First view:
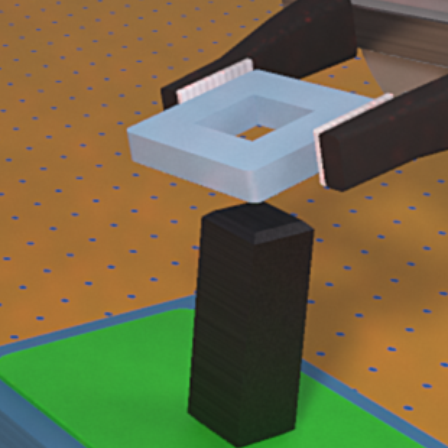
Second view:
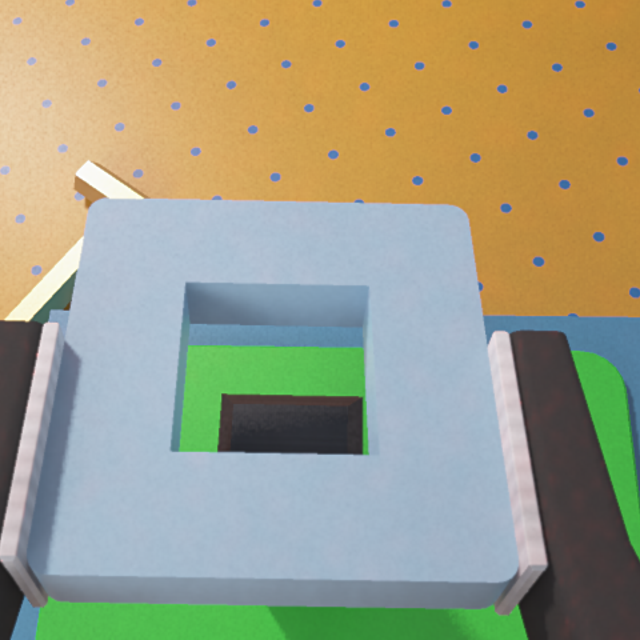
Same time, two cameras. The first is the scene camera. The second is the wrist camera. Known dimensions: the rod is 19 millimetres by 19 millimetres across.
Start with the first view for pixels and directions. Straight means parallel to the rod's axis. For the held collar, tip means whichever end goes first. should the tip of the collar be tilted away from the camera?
no
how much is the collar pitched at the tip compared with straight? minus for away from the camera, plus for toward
-4°
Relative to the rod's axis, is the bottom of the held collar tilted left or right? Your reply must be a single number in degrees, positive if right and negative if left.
12
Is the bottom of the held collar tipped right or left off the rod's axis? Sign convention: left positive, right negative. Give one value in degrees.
-12
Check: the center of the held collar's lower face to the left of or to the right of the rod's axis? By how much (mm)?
1 mm left
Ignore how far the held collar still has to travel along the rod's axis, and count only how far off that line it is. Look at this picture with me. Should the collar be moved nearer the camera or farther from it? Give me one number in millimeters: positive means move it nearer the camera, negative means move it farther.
-2 mm
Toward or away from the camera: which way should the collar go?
Away from the camera
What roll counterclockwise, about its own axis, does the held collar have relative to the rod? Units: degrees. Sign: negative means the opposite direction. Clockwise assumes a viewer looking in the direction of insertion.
2
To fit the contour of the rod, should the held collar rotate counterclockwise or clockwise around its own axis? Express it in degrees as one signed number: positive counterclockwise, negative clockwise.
-2
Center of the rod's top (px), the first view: (258, 215)
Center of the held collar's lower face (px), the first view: (257, 148)
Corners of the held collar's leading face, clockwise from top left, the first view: (128, 160), (259, 98), (394, 135), (256, 205)
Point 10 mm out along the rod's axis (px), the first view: (261, 177)
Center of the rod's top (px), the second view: (287, 461)
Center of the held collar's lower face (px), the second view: (275, 402)
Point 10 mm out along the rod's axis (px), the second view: (281, 440)
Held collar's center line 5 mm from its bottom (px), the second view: (275, 379)
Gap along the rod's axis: 18 mm
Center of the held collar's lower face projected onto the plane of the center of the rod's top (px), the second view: (287, 445)
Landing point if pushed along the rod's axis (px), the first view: (251, 217)
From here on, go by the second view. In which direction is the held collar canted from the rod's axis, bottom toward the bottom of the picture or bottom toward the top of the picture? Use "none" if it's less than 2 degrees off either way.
Down
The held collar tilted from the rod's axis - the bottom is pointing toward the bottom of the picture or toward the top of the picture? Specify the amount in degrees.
11 degrees down
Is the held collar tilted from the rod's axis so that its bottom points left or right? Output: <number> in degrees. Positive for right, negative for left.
-6
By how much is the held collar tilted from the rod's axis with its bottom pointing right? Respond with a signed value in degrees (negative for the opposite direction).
-6
